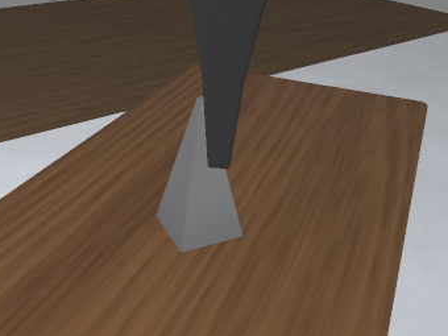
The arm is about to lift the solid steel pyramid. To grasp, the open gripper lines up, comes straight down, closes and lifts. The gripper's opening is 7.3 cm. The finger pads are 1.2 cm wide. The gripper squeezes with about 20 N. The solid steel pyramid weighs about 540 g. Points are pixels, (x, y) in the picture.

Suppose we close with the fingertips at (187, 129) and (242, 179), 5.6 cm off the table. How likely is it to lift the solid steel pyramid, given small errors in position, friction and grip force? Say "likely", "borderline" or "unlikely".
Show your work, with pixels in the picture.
Way in: clear.
The fingers overlap it by 3.7 cm from their tips.
Width at the pads: 2.0 cm
Once gripped, the pads press on it about 10° from head-on.
Weight: about 540 g
Center of mass: (199, 193), 0.6 cm horizontally from the middle of where it's gripped
The pads can hold that.
Answer: likely
